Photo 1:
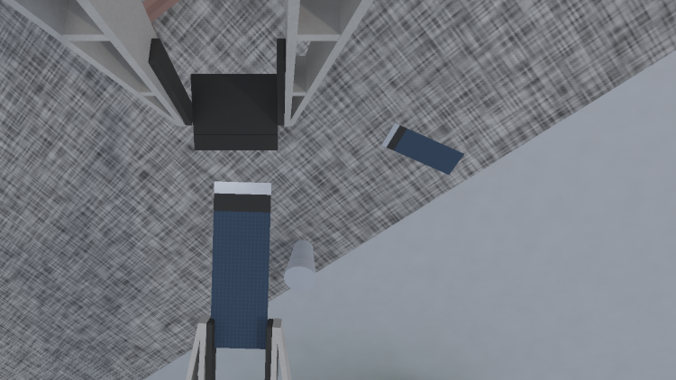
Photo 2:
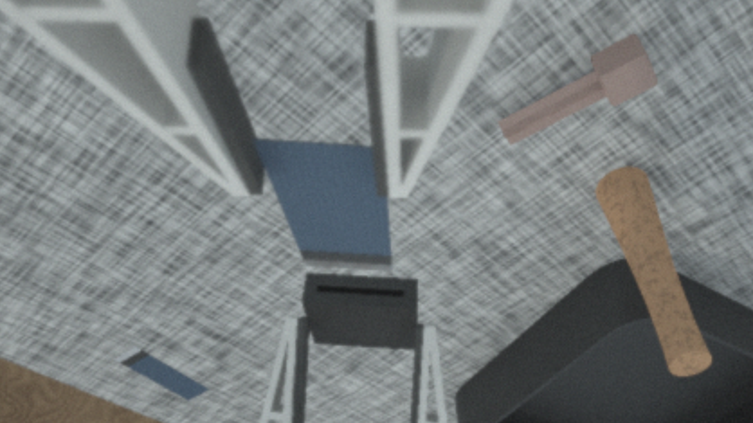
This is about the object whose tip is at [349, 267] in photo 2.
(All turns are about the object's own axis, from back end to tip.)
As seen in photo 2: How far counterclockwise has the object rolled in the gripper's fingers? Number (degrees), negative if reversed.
-3

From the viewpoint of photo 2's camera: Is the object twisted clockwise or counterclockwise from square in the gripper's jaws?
clockwise

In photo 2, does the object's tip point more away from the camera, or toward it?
away
